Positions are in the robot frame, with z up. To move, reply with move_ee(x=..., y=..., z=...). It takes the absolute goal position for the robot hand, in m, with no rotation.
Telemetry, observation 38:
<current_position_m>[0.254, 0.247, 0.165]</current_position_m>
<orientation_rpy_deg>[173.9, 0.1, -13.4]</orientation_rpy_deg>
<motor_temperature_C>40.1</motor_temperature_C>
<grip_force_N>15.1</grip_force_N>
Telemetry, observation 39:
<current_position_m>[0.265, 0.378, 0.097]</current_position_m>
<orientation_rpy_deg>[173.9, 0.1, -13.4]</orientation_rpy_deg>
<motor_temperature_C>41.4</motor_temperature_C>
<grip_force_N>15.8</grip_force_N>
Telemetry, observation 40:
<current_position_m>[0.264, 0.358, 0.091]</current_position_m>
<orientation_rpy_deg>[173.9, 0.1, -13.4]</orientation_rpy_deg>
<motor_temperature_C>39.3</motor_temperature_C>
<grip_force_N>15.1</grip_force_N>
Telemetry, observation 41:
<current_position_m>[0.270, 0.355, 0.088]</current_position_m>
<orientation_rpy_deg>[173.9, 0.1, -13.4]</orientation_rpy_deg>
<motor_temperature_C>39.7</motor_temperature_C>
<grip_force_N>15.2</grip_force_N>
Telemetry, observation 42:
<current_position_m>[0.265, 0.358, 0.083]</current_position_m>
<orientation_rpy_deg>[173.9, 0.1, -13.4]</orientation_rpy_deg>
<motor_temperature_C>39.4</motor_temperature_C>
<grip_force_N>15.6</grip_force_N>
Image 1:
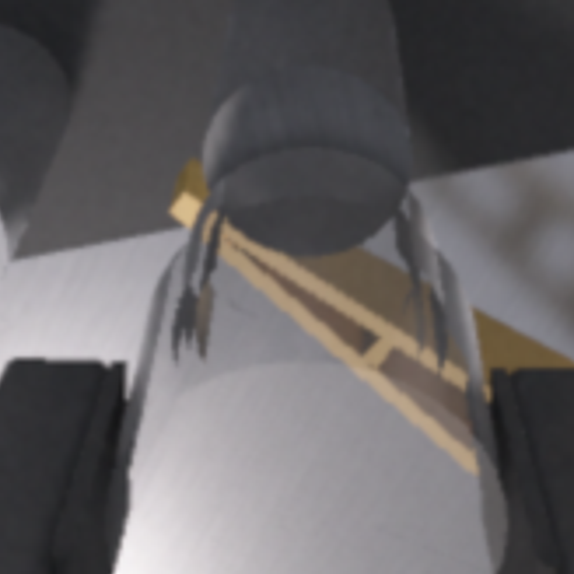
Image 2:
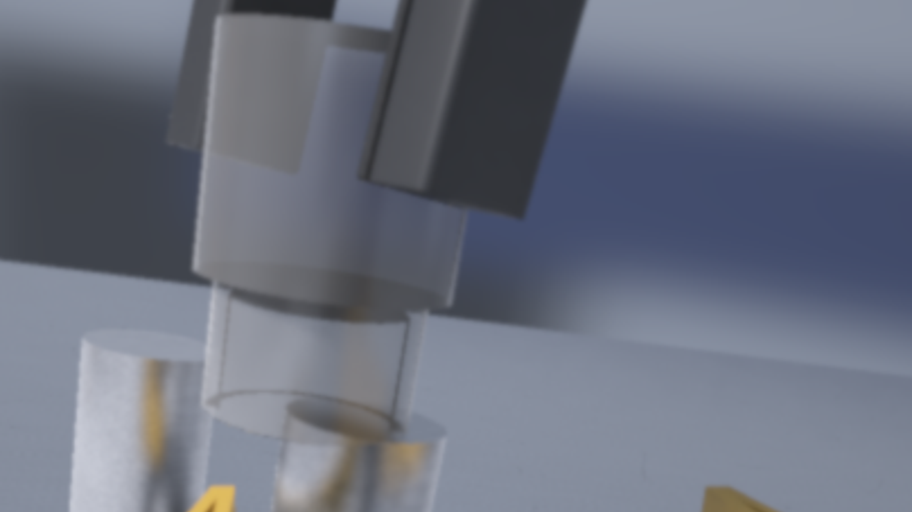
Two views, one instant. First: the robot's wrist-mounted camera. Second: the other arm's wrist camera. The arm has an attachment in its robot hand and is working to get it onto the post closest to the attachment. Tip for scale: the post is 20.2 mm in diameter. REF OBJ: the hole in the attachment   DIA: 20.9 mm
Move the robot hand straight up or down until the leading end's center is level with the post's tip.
move_ee(x=0.265, y=0.358, z=0.082)
